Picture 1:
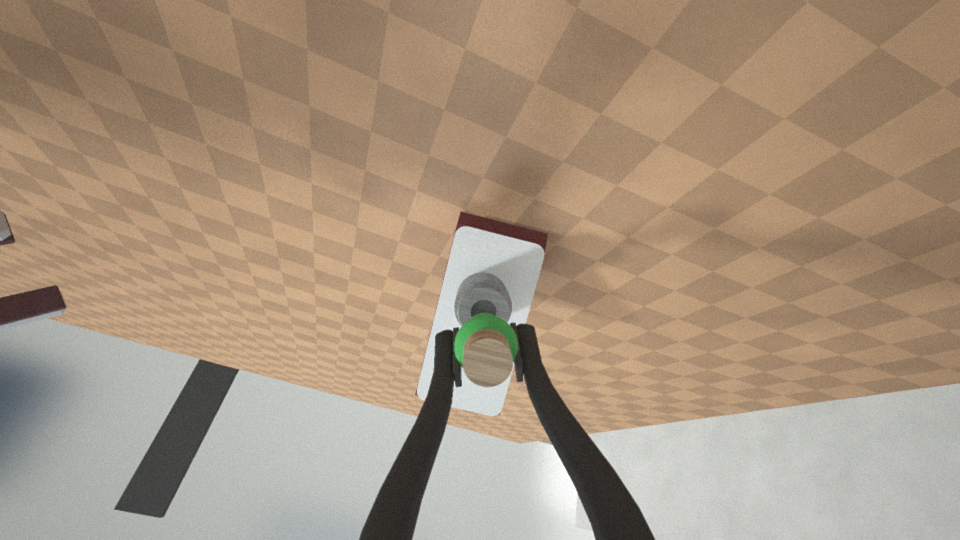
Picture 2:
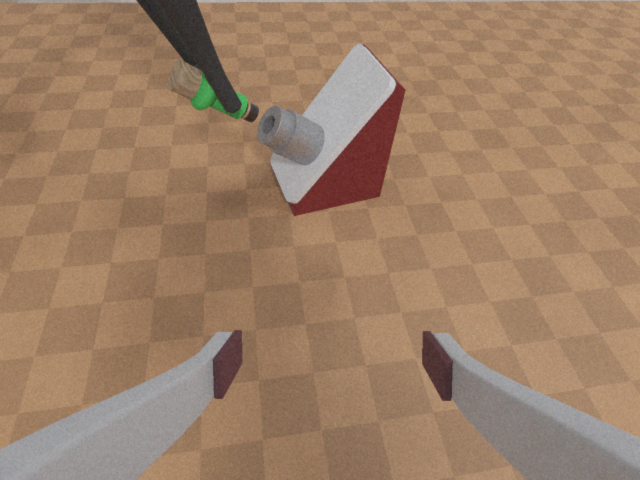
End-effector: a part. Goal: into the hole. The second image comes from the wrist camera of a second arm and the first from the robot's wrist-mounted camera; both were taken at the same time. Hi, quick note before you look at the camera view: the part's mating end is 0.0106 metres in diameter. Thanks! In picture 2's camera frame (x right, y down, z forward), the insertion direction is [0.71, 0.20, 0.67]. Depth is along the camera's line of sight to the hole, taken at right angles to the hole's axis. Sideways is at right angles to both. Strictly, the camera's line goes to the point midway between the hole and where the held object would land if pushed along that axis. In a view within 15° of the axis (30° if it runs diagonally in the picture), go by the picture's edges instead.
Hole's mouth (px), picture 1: (483, 312)
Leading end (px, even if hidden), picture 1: (483, 322)
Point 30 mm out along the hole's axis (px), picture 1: (485, 330)
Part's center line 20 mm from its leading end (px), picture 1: (485, 336)
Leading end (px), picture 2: (253, 114)
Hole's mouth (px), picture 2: (268, 124)
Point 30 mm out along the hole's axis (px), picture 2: (225, 103)
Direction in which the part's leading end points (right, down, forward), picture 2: [0.72, 0.20, 0.67]
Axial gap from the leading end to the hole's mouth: 11.9 mm
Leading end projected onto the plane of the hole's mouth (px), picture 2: (270, 122)
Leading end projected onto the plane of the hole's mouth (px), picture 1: (482, 316)
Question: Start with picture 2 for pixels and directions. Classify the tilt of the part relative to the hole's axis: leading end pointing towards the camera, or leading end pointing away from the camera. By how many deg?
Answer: 0°
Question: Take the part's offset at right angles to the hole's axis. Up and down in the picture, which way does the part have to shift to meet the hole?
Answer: Down
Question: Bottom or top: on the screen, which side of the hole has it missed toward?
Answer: top
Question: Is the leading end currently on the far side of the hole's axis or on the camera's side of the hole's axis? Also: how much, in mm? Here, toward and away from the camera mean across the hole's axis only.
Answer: 0.6 mm to the camera's side
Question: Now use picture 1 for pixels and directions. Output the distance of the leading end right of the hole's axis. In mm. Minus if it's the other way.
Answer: -0.3
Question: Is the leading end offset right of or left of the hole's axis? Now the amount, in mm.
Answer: 0.3 mm left
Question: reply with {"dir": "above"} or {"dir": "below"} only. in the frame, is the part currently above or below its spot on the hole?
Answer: {"dir": "below"}
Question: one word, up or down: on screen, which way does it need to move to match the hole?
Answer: up
